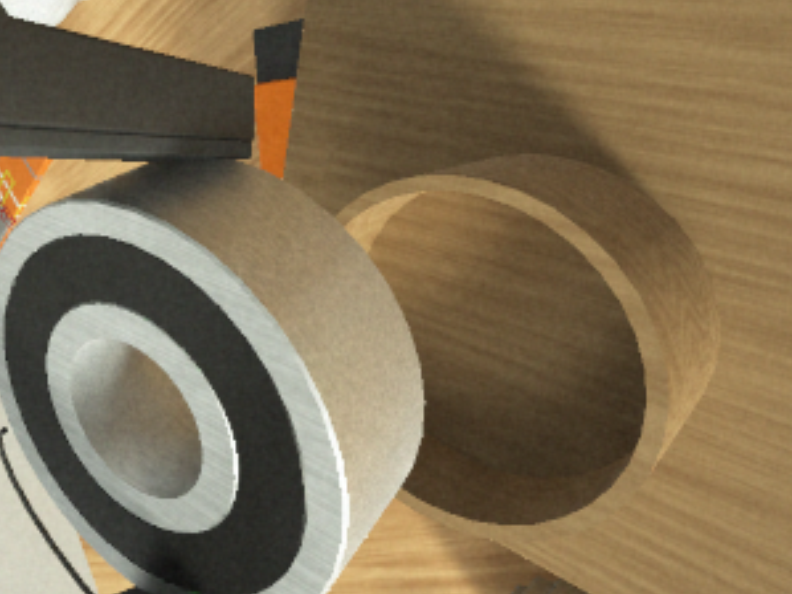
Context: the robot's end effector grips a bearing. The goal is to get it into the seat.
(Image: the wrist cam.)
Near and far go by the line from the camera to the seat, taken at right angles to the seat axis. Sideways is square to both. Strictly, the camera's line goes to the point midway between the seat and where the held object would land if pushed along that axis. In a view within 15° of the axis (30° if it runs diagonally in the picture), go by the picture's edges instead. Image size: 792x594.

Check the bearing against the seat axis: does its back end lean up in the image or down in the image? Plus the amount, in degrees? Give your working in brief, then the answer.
Leading end at [224, 346]
10 mm back along its center line: [169, 390]
If it were straight, that would be at [161, 373]
The difference has a component of 18.1 px down in the image
At about 10.08 px/mm, that's 18.1 / 10.08 = 1.8 mm
Its back end leans asin(1.8 / 10) = 10° that way, so its leading end points up in the image
So: Down, 10 degrees
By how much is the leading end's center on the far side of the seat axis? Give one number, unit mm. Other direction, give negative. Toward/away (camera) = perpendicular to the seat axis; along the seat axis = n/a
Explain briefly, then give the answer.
Leading end at [224, 346], seat at [448, 356]
Gap along the axis ≈ 34.1 mm
Pushed straight in, it lands at [378, 282]
Its miss has a component of 21.1 px away from the camera
Scale that way ≈ 6.35 px/mm
Offset = 21.1 / 6.35 = 3.3 mm
So: 3.3
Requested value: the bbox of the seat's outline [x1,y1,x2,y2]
[306, 192, 645, 524]
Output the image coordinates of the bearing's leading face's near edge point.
[370, 258]
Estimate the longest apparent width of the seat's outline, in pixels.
372 px
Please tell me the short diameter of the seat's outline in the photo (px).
295 px
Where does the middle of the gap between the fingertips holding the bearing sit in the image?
[208, 379]
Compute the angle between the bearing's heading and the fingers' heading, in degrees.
20 degrees
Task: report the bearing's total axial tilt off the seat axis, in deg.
10 degrees
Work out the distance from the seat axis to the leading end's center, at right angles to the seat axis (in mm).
13.3 mm
